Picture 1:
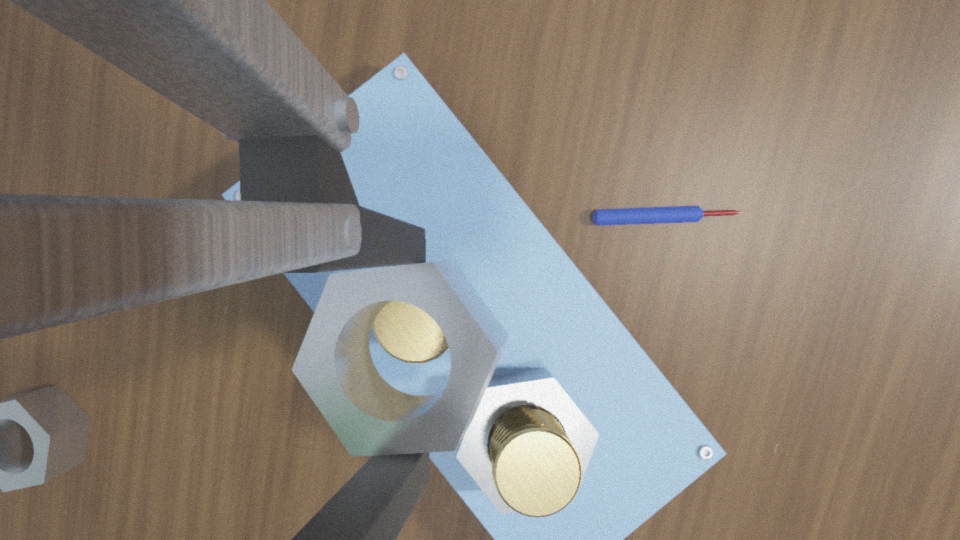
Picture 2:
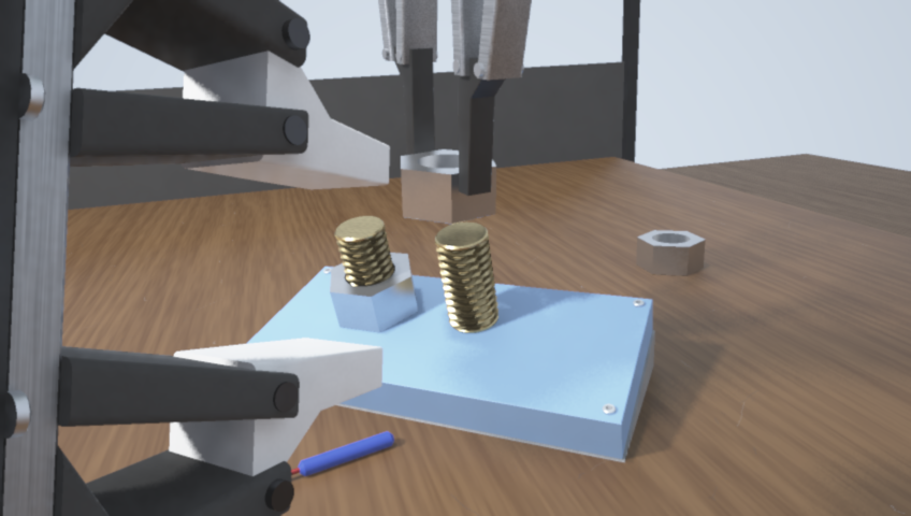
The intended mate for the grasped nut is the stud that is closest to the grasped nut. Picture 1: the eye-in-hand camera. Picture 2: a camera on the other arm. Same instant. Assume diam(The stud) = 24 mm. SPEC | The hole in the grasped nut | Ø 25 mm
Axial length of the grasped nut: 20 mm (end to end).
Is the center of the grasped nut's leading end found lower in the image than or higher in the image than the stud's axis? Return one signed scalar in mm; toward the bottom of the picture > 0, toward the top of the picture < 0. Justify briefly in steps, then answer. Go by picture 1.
Leading end at [418, 344], stud at [415, 319]
Gap along the axis ≈ 11.5 mm
Pushed straight on, it lands at [422, 339]
Its miss has a component of 20.1 px toward the bottom of the picture
Scale that way ≈ 3.82 px/mm
Offset = 20.1 / 3.82 = 5.3 mm
So: 5.3

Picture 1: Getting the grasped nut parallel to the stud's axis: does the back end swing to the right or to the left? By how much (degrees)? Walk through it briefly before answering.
Leading end at [418, 344]
20 mm back along its center line: [392, 360]
If it were straight, that would be at [409, 355]
The difference has a component of 17.7 px to the left
At about 4.87 px/mm, that's 17.7 / 4.87 = 3.6 mm
Its back end leans asin(3.6 / 20) = 10° that way, so its leading end points to the right
So: 10° right

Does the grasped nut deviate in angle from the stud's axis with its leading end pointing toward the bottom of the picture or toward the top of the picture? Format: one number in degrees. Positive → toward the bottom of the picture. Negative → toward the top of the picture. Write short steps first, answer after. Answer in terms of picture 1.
Leading end at [418, 344]
20 mm back along its center line: [392, 360]
If it were straight, that would be at [409, 355]
The difference has a component of 6.0 px toward the bottom of the picture
At about 4.89 px/mm, that's 6.0 / 4.89 = 1.2 mm
Its back end leans asin(1.2 / 20) = 3° that way, so its leading end points toward the top of the picture
So: -3
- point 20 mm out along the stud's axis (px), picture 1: [406, 325]
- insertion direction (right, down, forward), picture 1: [-0.01, 0.03, 1.00]
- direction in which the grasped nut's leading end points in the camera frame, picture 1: [0.17, -0.03, 0.99]
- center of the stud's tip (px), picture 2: [461, 234]
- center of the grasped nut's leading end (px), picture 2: [447, 207]
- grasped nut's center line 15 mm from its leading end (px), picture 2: [447, 173]
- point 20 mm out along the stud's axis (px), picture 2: [454, 192]
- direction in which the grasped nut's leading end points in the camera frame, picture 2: [0.01, 0.93, 0.37]
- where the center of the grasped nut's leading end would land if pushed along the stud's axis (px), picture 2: [451, 231]
